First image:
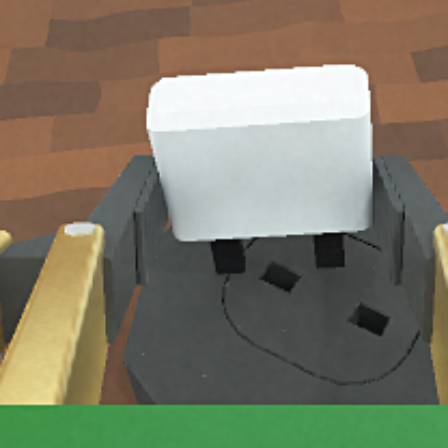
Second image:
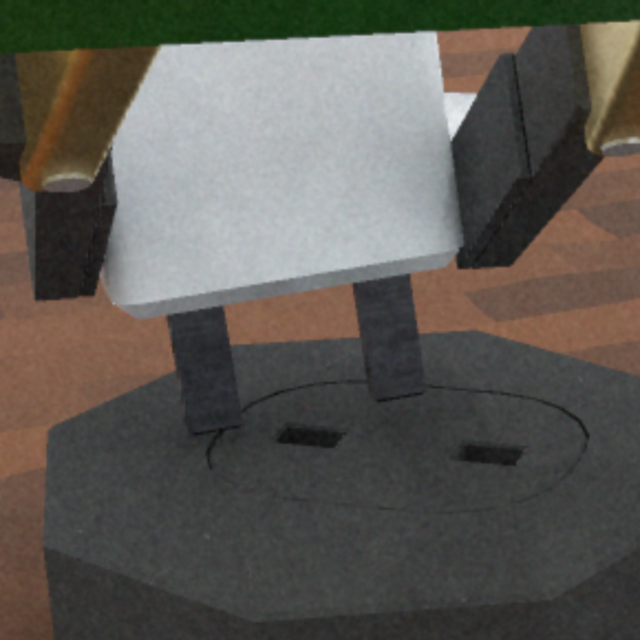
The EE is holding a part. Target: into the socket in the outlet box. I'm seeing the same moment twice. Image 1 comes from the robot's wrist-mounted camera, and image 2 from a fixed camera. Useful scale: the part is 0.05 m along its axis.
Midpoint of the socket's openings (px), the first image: [324, 297]
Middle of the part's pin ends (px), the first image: [280, 265]
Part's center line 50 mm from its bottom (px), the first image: [256, 89]
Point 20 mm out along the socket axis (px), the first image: [325, 246]
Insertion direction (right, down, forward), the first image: [0.03, 0.62, 0.79]
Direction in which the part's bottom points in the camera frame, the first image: [0.10, 0.71, 0.70]
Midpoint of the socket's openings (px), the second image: [398, 444]
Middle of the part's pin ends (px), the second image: [307, 411]
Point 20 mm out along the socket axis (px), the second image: [389, 283]
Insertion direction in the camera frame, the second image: [0.00, 0.86, 0.51]
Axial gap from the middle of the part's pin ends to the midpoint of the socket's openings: 2.4 mm
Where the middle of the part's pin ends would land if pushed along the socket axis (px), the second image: [308, 430]
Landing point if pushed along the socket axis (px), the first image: [281, 271]
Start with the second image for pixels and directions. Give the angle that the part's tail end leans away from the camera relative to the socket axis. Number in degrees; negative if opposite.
7
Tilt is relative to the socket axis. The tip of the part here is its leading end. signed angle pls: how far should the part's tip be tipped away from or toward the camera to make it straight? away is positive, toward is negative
+7°
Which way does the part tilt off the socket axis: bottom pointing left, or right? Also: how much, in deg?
Right, 5 degrees
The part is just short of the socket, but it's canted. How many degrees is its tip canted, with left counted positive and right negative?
-5°
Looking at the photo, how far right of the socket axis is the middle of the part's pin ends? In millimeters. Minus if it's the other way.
-10.5
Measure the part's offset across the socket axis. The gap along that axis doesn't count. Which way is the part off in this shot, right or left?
It's off to the left.
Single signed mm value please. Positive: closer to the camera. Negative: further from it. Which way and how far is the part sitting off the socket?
-5.3
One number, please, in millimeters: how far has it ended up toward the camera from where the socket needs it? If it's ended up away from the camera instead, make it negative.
-5.3 mm
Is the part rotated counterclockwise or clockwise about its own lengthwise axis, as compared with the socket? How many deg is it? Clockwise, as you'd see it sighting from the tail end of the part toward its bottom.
Counterclockwise, 30 degrees
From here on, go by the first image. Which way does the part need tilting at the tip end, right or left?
Left
